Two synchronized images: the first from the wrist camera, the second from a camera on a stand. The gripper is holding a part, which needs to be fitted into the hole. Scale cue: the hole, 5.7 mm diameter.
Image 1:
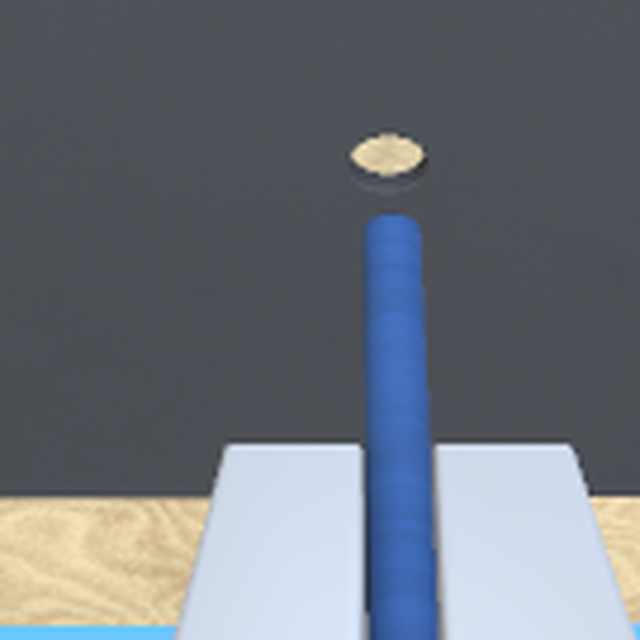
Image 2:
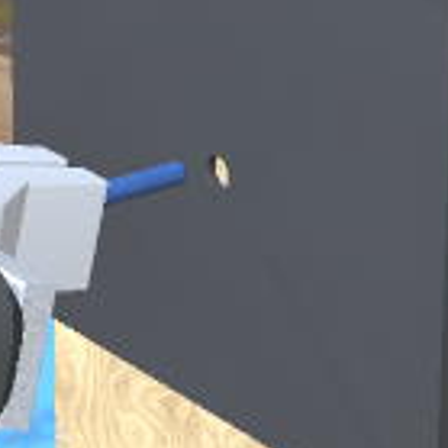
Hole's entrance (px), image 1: [388, 165]
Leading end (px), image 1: [391, 224]
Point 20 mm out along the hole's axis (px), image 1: [396, 400]
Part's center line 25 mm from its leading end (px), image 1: [400, 577]
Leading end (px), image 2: [182, 172]
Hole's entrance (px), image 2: [216, 172]
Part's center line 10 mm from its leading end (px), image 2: [131, 186]
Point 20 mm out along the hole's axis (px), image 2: [115, 196]
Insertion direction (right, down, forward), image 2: [0.88, -0.21, 0.43]
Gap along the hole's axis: 7 mm
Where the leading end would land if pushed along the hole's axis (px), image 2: [217, 163]
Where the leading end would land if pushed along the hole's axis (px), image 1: [388, 150]

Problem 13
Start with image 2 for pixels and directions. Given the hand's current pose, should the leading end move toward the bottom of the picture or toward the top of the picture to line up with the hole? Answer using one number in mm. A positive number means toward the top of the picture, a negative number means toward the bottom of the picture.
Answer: -1

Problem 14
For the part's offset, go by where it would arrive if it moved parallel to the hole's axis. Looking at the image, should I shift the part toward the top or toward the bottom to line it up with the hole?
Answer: Shift it toward the bottom of the image.

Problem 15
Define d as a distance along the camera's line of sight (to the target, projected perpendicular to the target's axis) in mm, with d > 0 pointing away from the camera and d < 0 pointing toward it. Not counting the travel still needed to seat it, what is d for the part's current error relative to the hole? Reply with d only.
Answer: -1

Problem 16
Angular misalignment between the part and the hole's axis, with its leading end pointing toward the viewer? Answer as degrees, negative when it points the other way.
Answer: 1.4

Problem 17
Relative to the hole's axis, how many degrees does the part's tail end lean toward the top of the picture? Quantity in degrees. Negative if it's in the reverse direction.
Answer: -2.3

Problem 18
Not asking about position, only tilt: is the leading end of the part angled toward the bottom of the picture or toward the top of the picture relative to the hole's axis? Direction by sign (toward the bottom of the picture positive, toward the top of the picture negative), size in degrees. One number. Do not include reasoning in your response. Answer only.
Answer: -2.3
